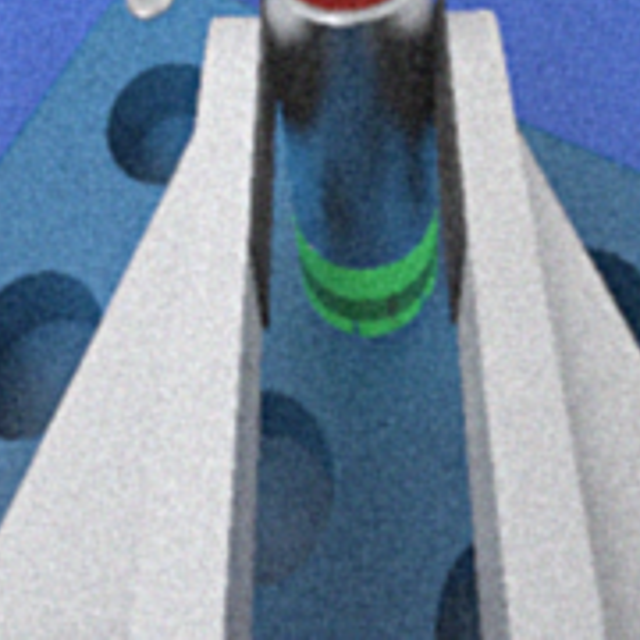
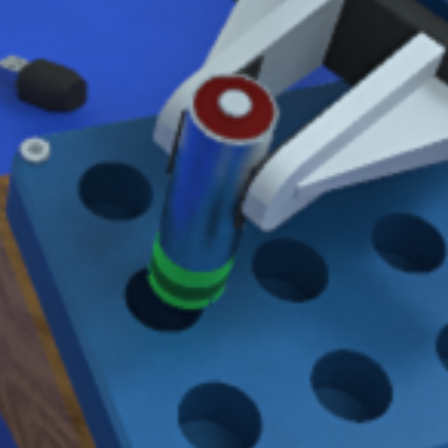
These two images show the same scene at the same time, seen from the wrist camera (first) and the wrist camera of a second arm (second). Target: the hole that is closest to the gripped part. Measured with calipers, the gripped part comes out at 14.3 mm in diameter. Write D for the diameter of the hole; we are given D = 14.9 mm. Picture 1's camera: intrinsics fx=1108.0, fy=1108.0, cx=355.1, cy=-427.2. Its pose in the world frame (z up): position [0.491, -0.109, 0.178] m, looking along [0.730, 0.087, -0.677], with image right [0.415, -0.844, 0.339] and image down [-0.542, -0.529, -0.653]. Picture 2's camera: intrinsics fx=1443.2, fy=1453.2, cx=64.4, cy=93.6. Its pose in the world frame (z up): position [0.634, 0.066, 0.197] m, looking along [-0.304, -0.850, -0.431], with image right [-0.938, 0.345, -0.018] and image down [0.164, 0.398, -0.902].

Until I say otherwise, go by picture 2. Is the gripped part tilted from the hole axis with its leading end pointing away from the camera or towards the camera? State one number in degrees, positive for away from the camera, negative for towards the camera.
4.7

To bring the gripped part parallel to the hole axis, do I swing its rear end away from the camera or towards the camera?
Away

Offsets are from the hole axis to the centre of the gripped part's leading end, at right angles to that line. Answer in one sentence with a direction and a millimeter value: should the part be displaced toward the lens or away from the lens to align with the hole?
It should be displaced 4.7 mm toward the lens.

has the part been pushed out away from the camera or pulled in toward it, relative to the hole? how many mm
pushed out away from the camera, 4.7 mm
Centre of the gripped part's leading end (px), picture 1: (368, 261)
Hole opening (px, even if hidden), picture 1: (368, 216)
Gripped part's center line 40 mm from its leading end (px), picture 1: (351, 21)
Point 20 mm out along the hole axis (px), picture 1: (367, 123)
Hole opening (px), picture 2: (164, 298)
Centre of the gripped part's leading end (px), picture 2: (186, 275)
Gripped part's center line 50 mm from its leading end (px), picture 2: (234, 106)
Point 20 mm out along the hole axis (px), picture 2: (183, 230)
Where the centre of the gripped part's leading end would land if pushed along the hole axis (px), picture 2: (184, 282)
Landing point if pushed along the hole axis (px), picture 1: (368, 270)

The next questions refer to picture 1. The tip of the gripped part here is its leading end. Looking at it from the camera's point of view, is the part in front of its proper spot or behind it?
front

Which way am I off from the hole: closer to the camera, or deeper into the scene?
Closer to the camera.
